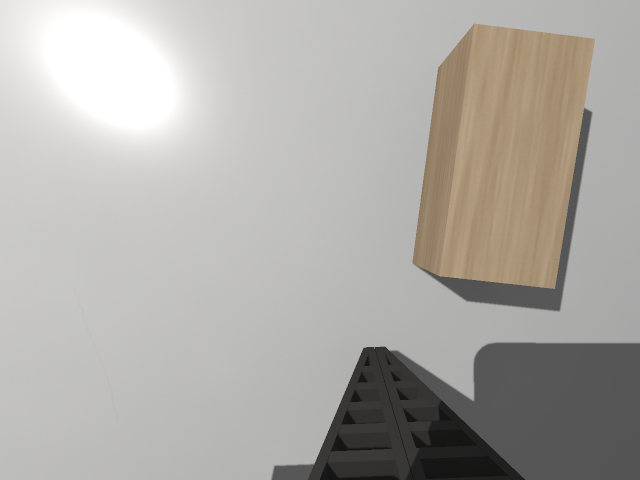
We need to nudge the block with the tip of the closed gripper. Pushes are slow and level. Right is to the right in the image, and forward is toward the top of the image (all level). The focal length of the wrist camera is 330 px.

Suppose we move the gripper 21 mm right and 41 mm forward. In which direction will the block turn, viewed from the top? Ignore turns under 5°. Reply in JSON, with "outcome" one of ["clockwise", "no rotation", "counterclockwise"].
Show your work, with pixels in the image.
The push goes from (373, 363) to (443, 230).
In the image, it goes mostly up.
The center of mass is at (490, 167). Projected to the push's height, it's at (480, 170).
The push's line passes through the center of mass.
Pushing up, through the center of mass, slides it with almost no turn.
Answer: {"outcome": "no rotation"}

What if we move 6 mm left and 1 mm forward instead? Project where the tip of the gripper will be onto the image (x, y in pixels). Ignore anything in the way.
(353, 359)
